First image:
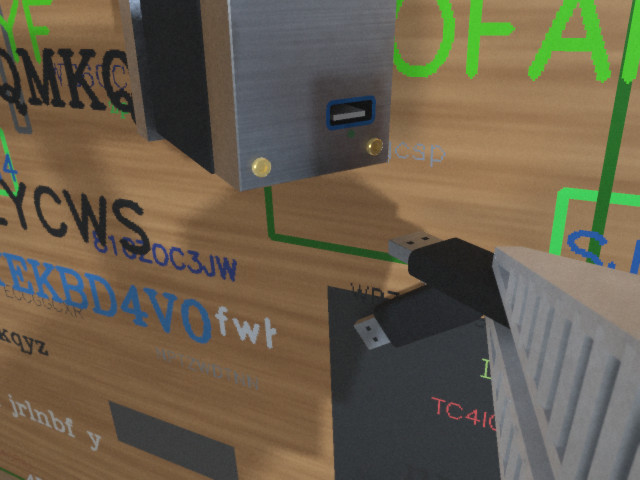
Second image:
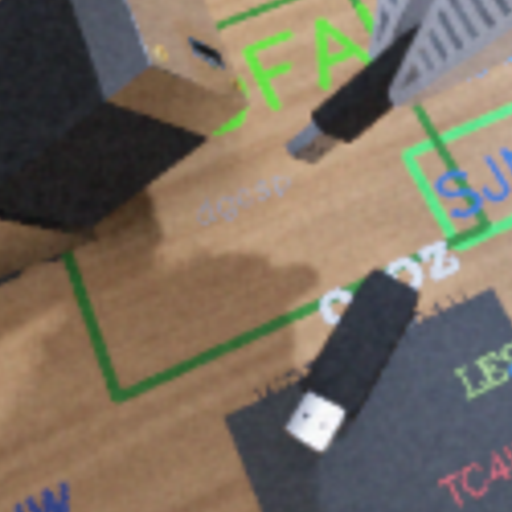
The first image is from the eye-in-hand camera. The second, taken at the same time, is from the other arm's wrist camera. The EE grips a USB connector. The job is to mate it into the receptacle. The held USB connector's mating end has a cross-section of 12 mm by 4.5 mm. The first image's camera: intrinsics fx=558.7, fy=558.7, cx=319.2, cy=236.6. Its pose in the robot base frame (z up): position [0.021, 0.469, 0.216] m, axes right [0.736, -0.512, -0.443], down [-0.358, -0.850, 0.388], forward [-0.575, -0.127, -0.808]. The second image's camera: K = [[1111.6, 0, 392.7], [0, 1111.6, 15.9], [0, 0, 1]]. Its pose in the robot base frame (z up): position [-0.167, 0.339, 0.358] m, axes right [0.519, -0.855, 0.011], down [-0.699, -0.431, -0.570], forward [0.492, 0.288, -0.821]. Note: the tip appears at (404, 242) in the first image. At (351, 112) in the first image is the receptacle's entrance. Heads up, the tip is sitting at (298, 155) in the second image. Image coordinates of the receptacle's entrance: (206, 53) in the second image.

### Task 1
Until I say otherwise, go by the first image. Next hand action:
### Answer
Tilt the USB connector's back end 4° toward the bottom of the picture and 2° away from the viewer, pivoting on its tip. Shift the USB connector 24.7 mm toward the top of the picture and 31.7 mm toward the viewer. Then guide it straight in.
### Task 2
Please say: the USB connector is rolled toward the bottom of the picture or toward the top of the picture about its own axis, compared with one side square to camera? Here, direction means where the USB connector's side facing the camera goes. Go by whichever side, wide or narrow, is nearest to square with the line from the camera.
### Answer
down
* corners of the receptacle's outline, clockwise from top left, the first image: (330, 105), (372, 99), (371, 119), (329, 126)
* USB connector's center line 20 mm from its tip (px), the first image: (454, 265)
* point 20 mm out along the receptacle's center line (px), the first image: (401, 130)
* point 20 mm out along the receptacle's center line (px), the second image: (258, 13)
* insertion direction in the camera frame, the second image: [-0.78, 0.58, 0.24]
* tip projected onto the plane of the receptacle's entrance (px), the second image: (281, 168)
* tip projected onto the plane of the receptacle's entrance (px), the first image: (390, 233)
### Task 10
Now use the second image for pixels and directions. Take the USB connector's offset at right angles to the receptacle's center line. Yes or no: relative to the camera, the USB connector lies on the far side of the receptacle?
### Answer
No
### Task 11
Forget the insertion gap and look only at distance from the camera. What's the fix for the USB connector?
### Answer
Move it away from the camera.
